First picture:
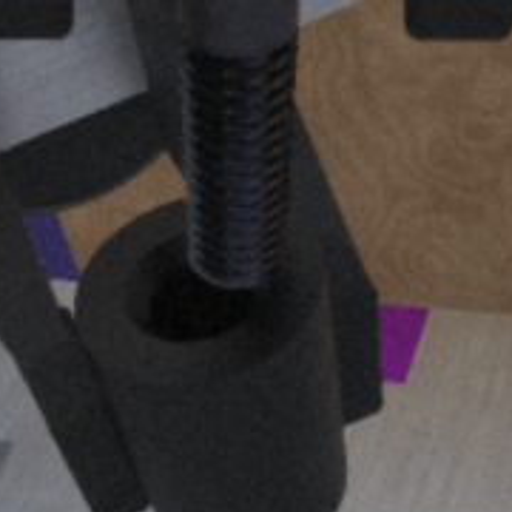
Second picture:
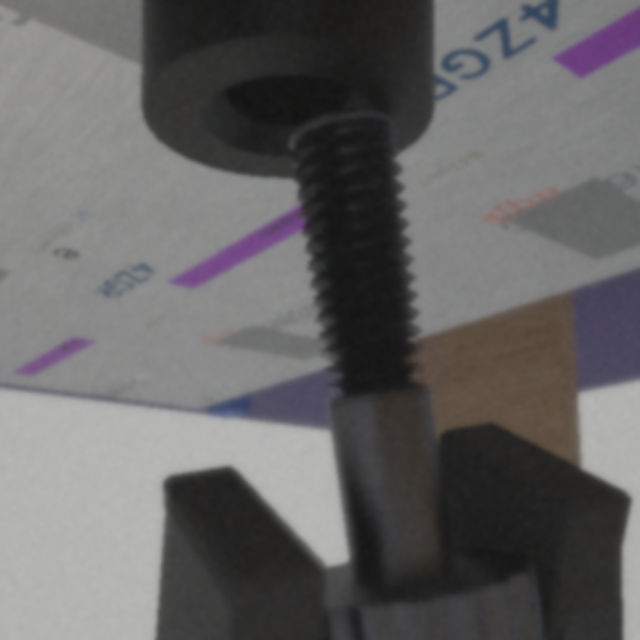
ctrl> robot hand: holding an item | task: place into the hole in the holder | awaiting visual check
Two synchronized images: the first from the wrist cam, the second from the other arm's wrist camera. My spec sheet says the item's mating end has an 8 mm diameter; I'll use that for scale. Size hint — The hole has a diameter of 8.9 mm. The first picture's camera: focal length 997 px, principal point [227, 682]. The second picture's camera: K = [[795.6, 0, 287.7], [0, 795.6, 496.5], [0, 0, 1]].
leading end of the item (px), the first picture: [237, 255]
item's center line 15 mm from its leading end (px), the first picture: [238, 80]
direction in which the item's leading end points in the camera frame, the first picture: [0.00, 0.39, 0.92]
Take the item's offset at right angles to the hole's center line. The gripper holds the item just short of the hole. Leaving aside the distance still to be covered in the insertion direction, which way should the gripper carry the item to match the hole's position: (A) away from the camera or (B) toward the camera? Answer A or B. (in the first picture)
B
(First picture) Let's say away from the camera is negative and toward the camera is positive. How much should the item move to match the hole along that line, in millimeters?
+1 mm
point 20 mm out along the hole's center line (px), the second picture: [288, 395]
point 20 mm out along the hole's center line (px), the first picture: [132, 40]
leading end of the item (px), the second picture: [341, 128]
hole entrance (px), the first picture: [196, 284]
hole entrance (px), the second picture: [288, 120]
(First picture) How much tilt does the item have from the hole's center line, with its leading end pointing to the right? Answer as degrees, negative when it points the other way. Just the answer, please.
-9
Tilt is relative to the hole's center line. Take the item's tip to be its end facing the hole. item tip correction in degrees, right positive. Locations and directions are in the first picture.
9
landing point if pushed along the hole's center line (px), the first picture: [238, 263]
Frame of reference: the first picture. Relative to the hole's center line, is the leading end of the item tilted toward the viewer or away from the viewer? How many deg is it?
4° away
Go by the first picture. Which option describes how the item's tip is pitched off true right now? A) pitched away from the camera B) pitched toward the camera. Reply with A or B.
A
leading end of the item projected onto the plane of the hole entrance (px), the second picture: [341, 117]
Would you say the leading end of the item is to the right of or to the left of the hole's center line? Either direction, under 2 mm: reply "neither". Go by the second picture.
right
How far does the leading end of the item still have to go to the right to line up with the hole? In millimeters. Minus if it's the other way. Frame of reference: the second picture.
-4
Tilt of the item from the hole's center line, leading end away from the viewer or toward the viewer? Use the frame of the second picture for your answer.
toward
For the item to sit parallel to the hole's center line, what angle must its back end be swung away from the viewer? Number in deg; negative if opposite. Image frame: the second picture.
-6
